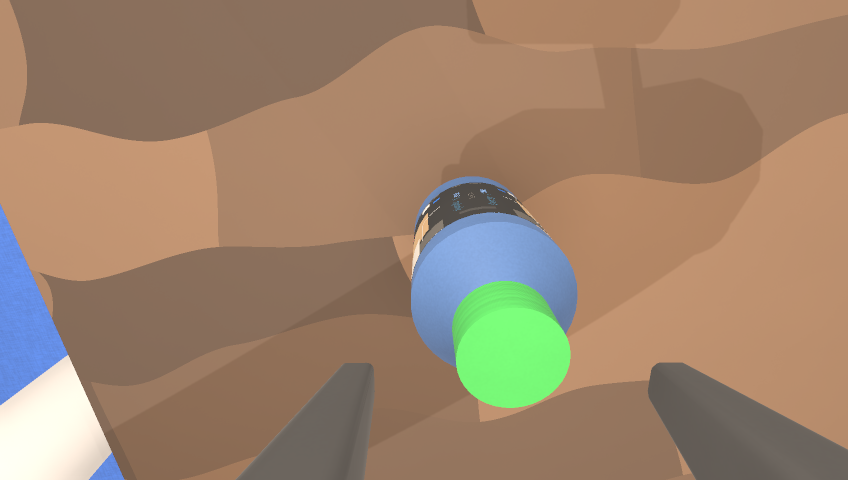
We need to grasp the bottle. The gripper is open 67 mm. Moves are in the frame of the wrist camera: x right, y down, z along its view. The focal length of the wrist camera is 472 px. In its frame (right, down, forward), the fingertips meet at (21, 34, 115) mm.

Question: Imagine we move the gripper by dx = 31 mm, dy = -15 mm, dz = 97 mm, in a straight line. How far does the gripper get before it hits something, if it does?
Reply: About 36 mm

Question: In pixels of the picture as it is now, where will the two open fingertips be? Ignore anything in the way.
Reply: (466, 281) and (614, 281)
